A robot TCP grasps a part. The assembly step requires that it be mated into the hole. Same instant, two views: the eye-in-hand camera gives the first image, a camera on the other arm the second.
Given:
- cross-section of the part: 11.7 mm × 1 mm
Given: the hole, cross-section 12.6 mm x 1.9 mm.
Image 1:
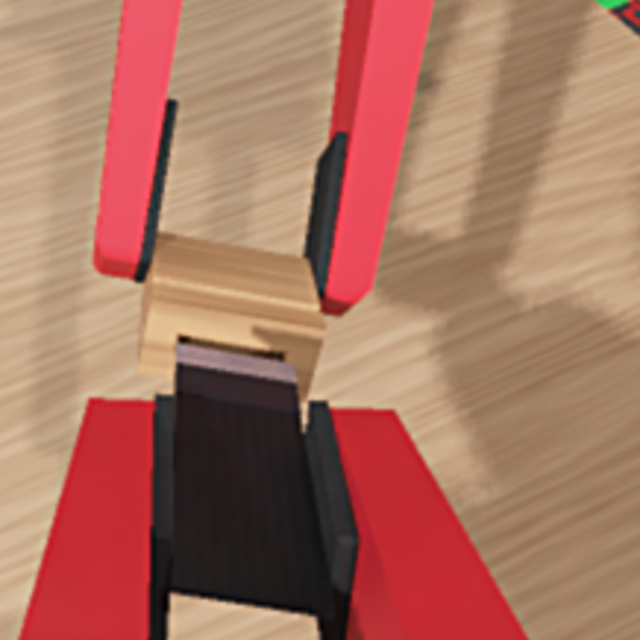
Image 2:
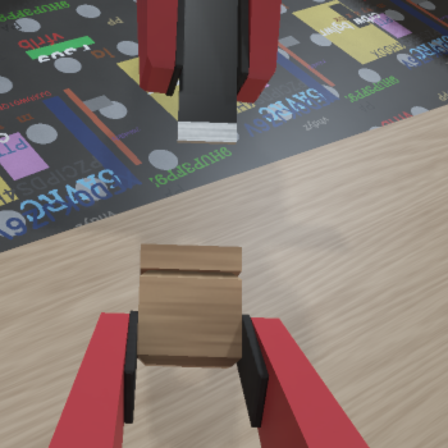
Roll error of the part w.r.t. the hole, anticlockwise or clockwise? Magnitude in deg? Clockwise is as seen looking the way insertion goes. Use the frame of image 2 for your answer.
0 deg

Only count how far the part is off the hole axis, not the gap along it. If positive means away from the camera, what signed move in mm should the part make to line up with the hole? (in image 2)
+8.6 mm

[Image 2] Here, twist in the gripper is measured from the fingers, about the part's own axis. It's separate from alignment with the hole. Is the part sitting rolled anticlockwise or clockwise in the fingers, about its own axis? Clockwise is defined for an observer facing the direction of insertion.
clockwise

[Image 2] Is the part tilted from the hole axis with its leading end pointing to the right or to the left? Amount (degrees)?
0 deg
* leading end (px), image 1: [234, 358]
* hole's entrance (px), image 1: [230, 352]
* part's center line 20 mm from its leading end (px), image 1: [242, 463]
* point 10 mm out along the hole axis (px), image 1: [234, 392]
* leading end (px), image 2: [206, 142]
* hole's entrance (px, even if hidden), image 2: [189, 251]
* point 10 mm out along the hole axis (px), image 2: [190, 206]
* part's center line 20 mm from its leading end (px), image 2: [208, 51]
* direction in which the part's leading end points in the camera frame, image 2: [-0.04, 0.99, -0.16]
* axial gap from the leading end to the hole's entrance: 20.2 mm
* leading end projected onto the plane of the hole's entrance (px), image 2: [205, 239]
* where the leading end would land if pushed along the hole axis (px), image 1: [226, 279]

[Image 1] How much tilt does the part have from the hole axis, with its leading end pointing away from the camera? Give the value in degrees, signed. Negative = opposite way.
0

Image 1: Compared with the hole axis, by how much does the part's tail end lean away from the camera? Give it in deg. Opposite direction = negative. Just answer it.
0
